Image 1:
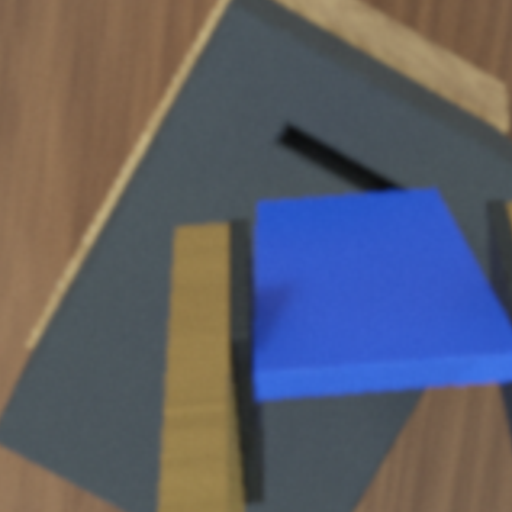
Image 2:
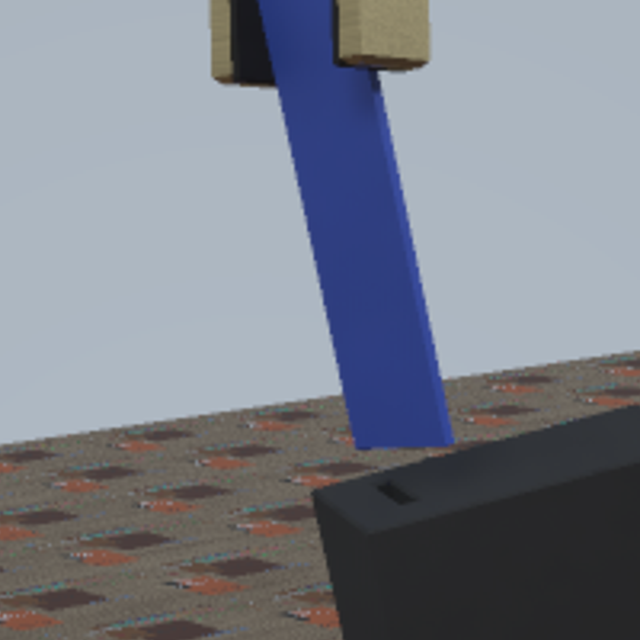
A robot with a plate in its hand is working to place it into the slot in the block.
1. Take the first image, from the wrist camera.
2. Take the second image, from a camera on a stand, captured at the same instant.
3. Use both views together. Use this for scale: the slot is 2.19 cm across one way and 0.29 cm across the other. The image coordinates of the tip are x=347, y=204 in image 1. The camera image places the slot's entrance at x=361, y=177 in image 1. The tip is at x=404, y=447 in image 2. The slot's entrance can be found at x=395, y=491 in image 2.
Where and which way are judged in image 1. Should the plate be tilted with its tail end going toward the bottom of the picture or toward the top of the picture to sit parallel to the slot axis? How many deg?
0°
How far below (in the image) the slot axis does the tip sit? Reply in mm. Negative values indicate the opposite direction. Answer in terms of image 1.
2.3
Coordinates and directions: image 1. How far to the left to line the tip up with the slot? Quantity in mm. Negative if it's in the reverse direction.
-2.0
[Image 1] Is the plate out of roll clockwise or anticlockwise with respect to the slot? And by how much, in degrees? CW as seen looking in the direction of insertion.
34° anticlockwise
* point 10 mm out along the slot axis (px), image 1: x=364, y=188
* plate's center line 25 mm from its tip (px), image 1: x=355, y=237
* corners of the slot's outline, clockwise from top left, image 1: x=288, y=122, x=444, y=210, x=432, y=230, x=277, y=143
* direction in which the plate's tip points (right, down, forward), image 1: [-0.06, -0.17, 0.98]
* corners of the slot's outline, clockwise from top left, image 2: x=373, y=483, x=388, y=479, x=419, y=499, x=403, y=504
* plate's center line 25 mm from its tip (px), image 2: x=373, y=302
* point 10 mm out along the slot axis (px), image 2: x=383, y=434
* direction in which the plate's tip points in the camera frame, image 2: [0.22, 0.93, 0.28]
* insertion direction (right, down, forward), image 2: [0.22, 0.93, 0.28]
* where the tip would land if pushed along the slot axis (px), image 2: x=413, y=487
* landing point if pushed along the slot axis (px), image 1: x=344, y=196
